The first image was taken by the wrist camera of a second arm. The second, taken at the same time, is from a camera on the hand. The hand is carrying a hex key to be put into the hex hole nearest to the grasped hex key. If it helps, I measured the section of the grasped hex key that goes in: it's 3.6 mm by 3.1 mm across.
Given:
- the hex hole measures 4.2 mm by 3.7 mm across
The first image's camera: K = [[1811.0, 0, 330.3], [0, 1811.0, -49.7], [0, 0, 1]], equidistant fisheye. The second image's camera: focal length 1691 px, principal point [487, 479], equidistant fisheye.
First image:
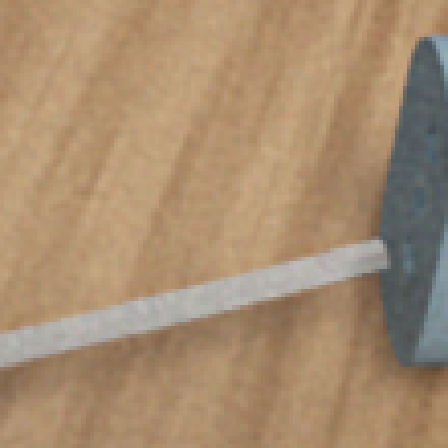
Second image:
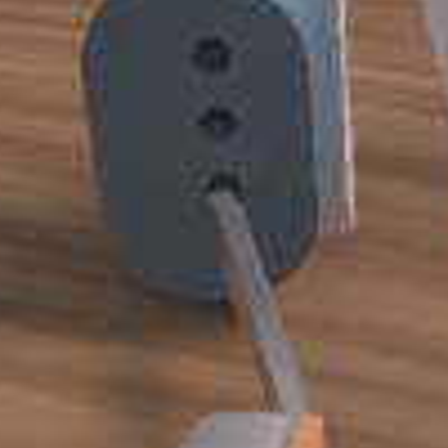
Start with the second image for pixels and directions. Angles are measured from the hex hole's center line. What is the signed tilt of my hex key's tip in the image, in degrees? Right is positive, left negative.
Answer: -17°

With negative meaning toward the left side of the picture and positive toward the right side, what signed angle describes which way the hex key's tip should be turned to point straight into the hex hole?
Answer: +17°
